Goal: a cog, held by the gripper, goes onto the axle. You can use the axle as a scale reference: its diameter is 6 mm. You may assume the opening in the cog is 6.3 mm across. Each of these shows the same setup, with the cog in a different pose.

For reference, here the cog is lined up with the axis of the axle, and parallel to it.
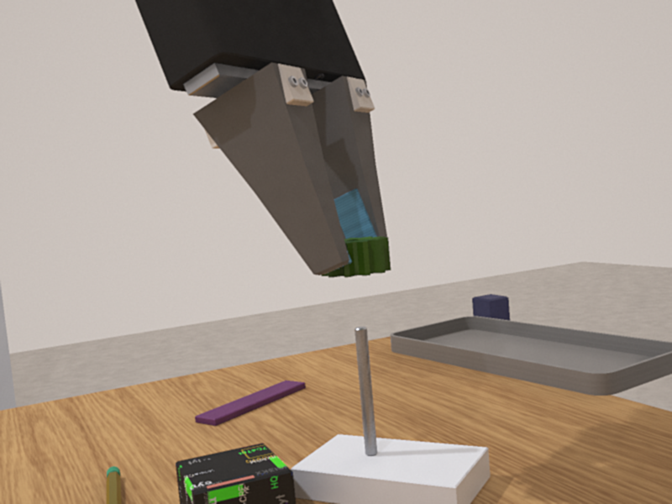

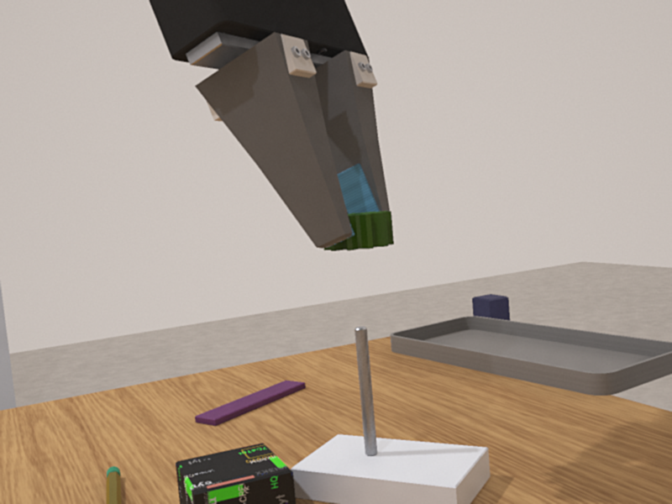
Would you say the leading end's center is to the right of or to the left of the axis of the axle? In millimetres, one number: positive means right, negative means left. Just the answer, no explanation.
+2.3
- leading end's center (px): [358, 246]
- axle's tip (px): [360, 327]

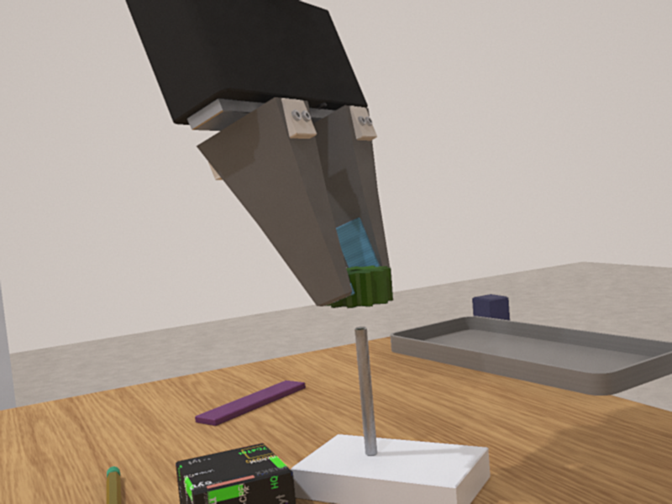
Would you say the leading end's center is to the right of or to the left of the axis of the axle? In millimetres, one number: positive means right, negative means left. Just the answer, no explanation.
0.0
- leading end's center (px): [358, 302]
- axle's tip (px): [360, 327]

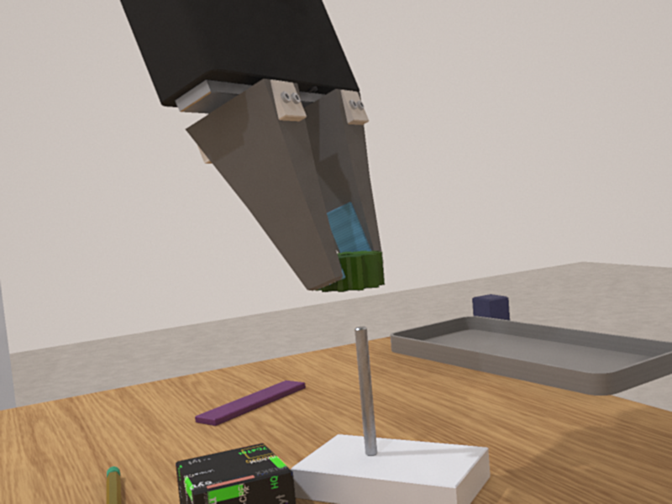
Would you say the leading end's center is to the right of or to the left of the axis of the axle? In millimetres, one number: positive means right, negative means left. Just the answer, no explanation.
-3.5
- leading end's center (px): [349, 287]
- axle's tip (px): [360, 327]

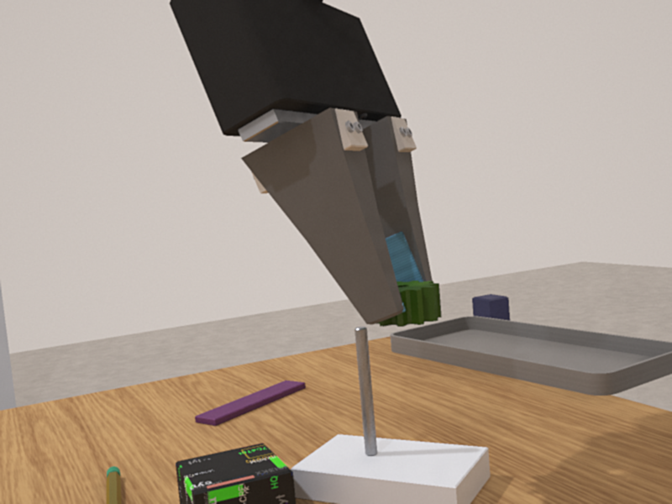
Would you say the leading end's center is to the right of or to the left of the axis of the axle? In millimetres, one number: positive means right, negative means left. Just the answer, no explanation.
+21.2
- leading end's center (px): [405, 319]
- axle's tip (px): [360, 327]

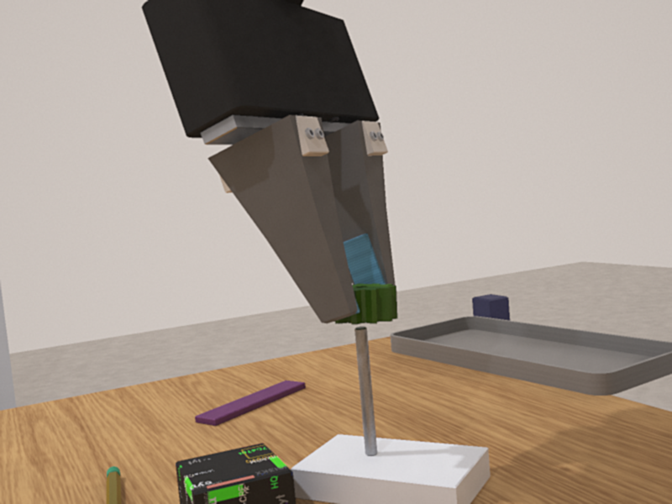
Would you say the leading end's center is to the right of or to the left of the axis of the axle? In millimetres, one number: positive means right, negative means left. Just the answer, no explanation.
+1.3
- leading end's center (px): [362, 319]
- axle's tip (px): [360, 327]
